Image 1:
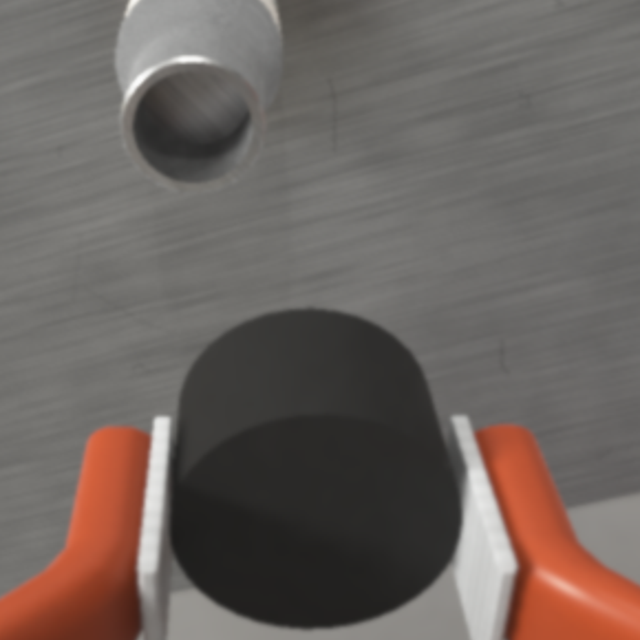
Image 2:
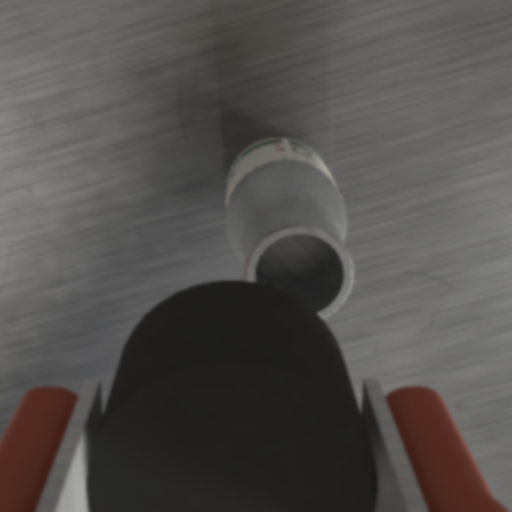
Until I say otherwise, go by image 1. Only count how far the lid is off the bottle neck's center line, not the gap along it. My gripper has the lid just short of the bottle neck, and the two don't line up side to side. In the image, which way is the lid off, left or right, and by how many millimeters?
Right, 16 mm
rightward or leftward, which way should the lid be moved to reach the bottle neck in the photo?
leftward
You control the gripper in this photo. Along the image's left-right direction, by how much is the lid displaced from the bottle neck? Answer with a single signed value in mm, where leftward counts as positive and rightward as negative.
-16 mm
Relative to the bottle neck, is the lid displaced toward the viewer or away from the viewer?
Away from the viewer
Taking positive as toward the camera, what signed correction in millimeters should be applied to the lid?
+13 mm
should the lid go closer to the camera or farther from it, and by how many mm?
closer to the camera, 13 mm
